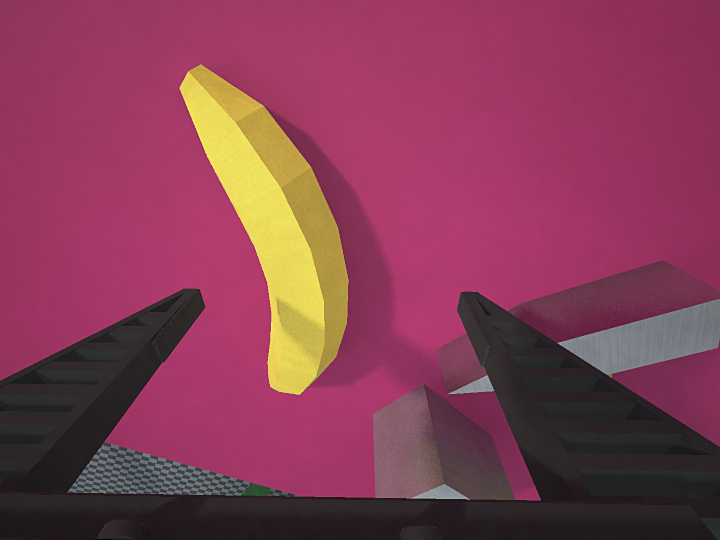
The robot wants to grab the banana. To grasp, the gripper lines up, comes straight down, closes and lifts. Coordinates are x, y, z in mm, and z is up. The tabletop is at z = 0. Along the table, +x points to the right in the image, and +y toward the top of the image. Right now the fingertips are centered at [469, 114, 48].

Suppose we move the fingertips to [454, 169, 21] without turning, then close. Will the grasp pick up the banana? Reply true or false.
false

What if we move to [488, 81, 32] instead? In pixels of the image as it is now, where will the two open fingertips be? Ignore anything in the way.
[286, 340] and [480, 342]

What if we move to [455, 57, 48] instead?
[205, 409] and [401, 412]

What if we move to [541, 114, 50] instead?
[433, 303] and [697, 306]

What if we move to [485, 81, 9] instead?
[291, 305] and [458, 307]

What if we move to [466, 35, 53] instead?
[238, 453] and [424, 456]

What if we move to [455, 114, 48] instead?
[159, 297] and [414, 300]
